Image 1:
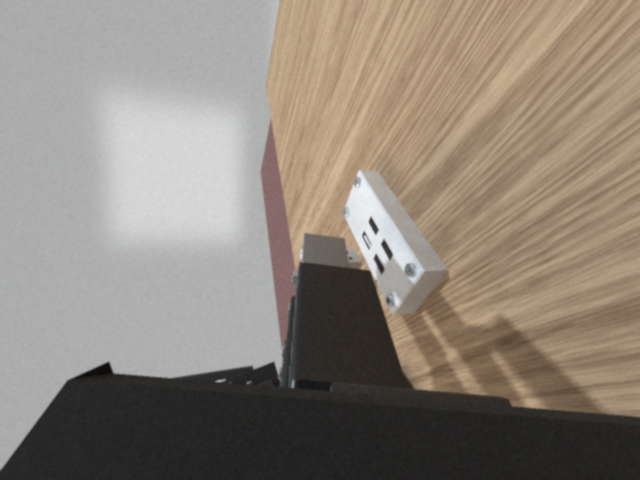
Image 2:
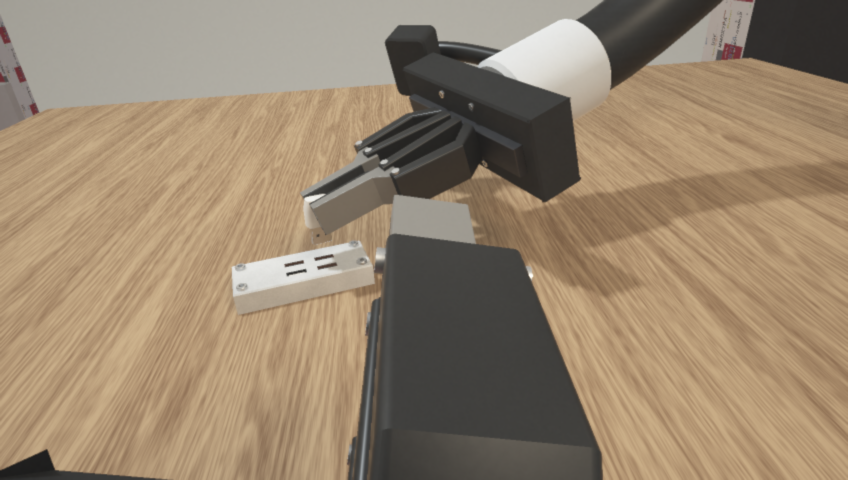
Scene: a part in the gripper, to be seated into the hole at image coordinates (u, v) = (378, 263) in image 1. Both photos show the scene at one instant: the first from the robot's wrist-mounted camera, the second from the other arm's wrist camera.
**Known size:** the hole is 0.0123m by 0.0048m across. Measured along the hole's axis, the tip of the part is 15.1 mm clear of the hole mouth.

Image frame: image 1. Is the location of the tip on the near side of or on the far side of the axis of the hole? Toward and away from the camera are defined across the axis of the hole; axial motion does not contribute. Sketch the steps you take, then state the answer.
Image 1: tip at (356, 258), hole at (378, 263)
Image 2: tip at (321, 241), hole at (327, 266)
Let g be the gap along the axis, d the offset away from image 1's camera, and s the offset downward in image 1
s ≈ -3.3 mm
In image 1 it looks 11.2 mm out along the axis: 0.85 g + 0.52 d + 0.01 s = 11.2
In image 2 it looks 15.3 mm out along the axis: 0.86 g - 0.41 d - 0.3 s = 15.3
Solving: g = 15.1 mm, d = -3.1 mm
Answer: Near side

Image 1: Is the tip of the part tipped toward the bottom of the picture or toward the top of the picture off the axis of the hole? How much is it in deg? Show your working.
Tip at (356, 258)
10 mm back along its center line: (339, 259)
If it were straight, that would be at (339, 258)
The difference has a component of 0.4 px toward the bottom of the picture
At about 1.95 px/mm, that's 0.4 / 1.95 = 0.2 mm
Its back end leans asin(0.2 / 10) = 1° that way, so its tip points toward the top of the picture
Answer: Up, 1°

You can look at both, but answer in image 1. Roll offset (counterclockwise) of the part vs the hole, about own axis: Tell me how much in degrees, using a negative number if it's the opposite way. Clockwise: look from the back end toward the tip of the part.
+10
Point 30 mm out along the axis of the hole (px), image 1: (328, 265)
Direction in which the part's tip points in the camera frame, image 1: [0.92, -0.02, 0.39]
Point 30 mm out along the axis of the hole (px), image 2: (320, 222)
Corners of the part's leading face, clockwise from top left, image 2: (311, 242), (329, 237), (332, 240), (313, 245)
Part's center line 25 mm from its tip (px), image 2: (317, 203)
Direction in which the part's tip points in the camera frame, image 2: [0.02, 0.90, 0.44]
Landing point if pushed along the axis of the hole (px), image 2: (325, 262)
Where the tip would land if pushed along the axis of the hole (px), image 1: (381, 257)
